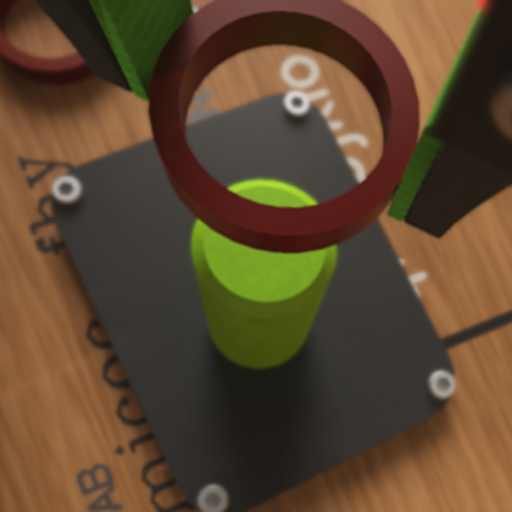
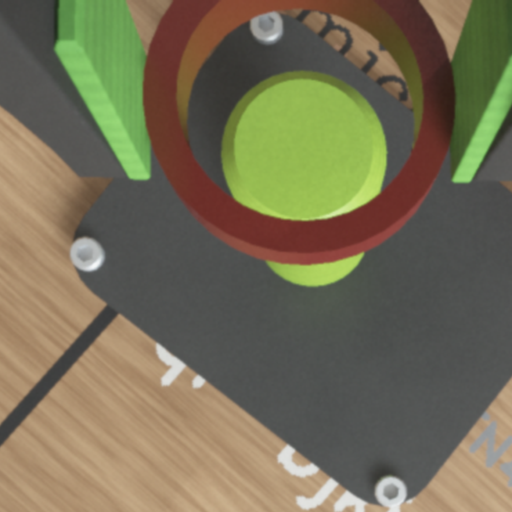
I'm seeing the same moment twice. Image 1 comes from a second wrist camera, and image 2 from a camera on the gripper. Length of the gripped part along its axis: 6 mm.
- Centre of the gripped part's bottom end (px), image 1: (285, 134)
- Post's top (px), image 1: (265, 242)
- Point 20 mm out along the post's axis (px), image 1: (270, 184)
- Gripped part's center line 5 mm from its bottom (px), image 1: (287, 111)
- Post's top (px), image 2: (303, 149)
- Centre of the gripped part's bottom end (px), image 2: (301, 122)
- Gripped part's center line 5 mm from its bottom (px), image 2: (301, 101)
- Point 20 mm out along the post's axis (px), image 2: (297, 87)
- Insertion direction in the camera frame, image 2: [-0.04, -0.02, 1.00]
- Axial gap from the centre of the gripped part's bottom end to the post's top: 23.5 mm
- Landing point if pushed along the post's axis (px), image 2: (308, 186)
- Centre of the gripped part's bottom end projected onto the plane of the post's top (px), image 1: (276, 214)
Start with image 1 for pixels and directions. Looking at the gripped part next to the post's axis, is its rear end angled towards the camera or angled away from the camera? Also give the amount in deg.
1 deg towards
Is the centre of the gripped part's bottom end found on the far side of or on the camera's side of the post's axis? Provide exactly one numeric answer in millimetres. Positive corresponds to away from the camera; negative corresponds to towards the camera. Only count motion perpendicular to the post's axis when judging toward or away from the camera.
+4.9
